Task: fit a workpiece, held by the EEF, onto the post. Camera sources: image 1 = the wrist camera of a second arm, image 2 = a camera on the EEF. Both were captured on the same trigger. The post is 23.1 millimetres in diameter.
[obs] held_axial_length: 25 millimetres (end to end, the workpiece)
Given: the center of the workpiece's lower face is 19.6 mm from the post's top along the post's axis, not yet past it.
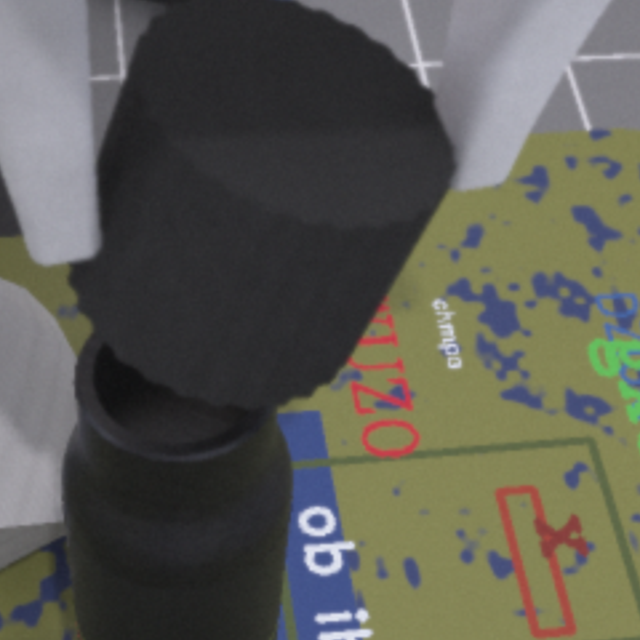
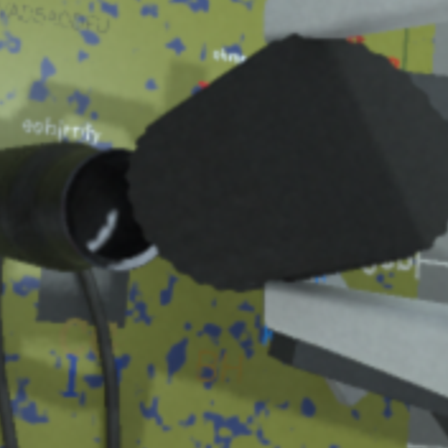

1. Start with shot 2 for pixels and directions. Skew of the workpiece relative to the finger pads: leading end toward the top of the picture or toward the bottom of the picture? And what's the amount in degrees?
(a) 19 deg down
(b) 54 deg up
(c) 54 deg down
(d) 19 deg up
a
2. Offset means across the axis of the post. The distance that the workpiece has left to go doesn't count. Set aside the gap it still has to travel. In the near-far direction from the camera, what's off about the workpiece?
It's too far from the camera.
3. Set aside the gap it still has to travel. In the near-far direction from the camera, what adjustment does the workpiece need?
Move it nearer the camera.
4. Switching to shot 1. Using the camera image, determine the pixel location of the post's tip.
(177, 373)
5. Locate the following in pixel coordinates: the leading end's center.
(214, 288)
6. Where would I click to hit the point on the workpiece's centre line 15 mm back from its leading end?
(264, 181)
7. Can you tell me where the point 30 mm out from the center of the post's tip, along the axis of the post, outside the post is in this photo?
(177, 184)
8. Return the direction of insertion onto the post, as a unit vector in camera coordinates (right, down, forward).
[-0.05, 0.59, 0.81]
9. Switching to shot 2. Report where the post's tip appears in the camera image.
(120, 209)
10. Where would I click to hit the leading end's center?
(216, 195)
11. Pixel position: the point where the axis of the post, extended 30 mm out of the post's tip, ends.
(238, 216)
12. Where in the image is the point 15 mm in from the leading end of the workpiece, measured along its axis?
(289, 165)
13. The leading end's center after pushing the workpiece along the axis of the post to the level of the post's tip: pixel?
(143, 194)
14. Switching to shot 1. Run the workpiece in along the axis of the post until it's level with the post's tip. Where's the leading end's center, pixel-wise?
(211, 403)
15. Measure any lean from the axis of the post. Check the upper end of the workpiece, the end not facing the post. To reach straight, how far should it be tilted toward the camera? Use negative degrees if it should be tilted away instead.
4°
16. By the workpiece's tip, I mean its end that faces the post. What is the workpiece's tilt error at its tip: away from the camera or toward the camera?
The tip is off by 4° toward the camera.
